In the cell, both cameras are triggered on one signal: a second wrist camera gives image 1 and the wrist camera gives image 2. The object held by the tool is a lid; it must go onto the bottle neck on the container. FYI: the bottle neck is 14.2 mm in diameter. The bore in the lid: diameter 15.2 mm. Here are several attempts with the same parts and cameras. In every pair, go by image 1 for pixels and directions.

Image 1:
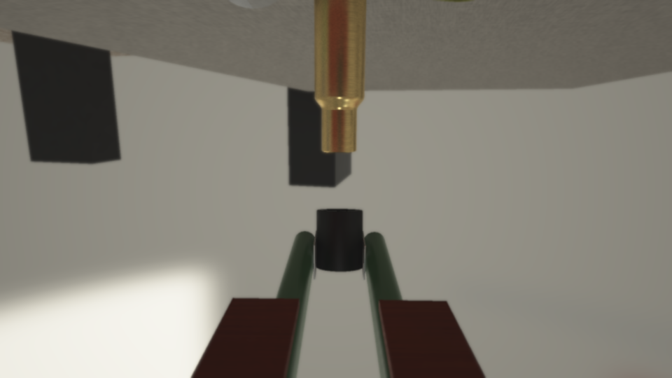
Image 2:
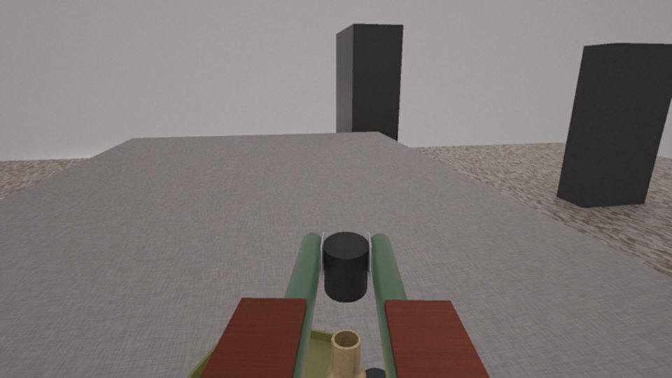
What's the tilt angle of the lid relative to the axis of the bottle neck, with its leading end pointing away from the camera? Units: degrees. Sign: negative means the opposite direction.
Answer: 10.8
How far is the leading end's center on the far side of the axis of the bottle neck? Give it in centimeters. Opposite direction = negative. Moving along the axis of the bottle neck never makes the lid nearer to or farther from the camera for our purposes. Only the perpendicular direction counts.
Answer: 0.35
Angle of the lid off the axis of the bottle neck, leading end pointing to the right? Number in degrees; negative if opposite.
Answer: -0.1
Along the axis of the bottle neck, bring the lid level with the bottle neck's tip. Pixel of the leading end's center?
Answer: (340, 150)
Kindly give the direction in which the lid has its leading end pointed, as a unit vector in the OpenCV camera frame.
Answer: [0.01, -1.00, 0.00]
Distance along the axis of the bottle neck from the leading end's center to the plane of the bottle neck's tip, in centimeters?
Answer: 2.56 cm

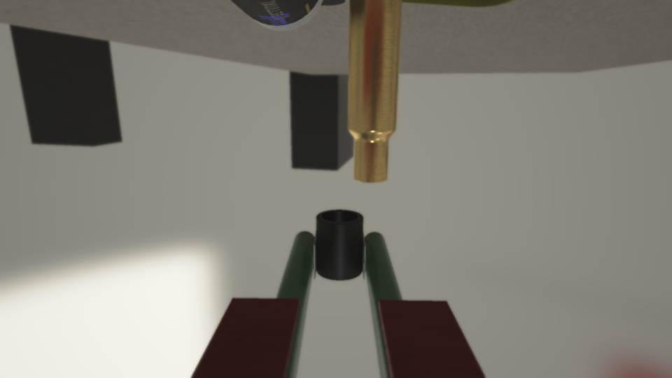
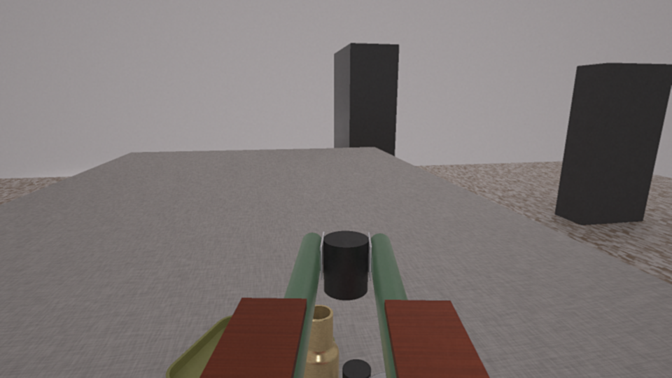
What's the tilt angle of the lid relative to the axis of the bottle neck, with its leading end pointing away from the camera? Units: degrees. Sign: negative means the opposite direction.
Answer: 0.0
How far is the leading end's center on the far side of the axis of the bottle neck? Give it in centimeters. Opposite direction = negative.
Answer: -0.55
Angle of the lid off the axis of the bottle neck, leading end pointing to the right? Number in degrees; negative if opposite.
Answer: 0.0
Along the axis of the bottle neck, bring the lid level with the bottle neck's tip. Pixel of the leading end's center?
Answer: (340, 181)
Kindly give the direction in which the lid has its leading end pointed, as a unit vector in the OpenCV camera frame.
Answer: [0.00, -0.97, -0.24]
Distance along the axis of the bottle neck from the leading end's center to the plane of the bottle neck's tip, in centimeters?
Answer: 1.50 cm
